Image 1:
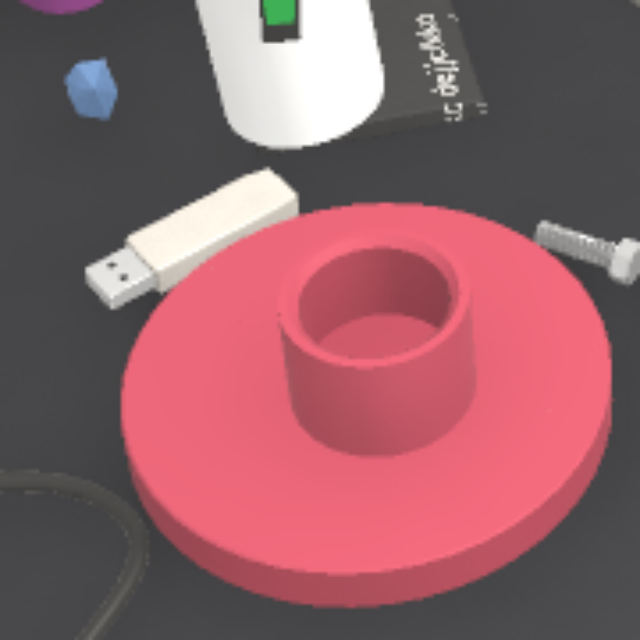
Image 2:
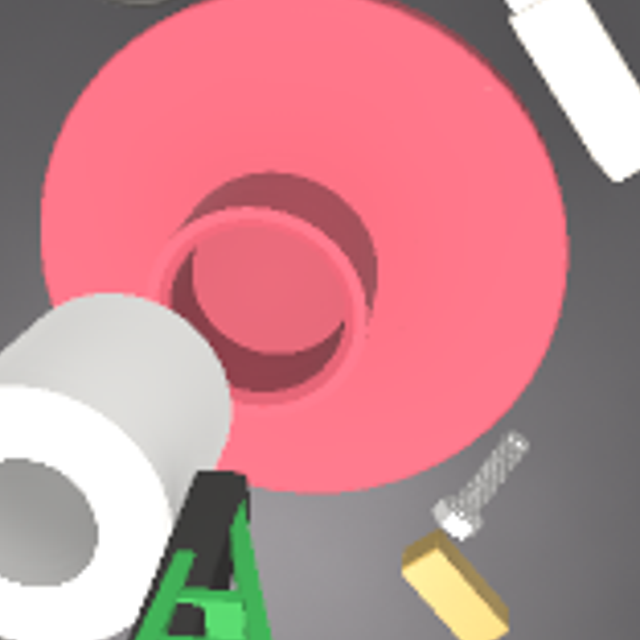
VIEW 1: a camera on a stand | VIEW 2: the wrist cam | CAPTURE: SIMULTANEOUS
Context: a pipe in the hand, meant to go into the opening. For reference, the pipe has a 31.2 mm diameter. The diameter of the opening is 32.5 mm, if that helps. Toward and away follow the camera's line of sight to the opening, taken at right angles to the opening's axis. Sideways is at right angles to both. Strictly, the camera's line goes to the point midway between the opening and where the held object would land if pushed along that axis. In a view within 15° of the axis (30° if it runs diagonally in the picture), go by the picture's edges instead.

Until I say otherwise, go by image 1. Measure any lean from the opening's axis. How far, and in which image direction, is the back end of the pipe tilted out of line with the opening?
5° to the left
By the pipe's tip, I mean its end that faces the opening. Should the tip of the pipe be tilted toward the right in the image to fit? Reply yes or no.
no
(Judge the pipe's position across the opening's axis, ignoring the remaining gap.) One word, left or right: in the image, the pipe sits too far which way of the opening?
left
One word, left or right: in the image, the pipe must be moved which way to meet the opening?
right
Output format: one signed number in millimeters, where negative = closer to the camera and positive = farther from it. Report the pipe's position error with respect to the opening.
-8.2
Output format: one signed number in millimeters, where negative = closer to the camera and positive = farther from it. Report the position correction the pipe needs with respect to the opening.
8.2
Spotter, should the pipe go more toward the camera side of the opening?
No
